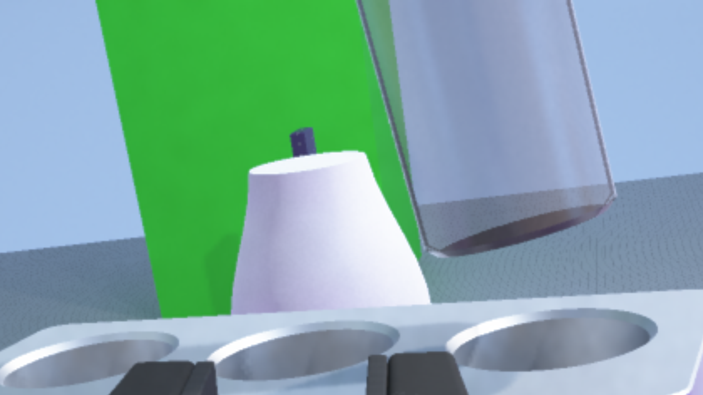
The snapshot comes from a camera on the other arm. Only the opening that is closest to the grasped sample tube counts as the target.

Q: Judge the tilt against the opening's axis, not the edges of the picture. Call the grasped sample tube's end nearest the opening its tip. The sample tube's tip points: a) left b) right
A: b
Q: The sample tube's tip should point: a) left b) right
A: a
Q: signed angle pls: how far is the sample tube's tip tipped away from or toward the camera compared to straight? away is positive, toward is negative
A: -4°
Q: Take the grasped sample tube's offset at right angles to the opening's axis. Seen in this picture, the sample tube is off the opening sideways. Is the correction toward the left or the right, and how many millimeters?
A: Toward the right, 2.1 mm
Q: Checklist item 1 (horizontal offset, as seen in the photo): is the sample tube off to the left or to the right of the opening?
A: Left
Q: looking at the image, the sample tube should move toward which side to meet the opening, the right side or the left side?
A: the right side
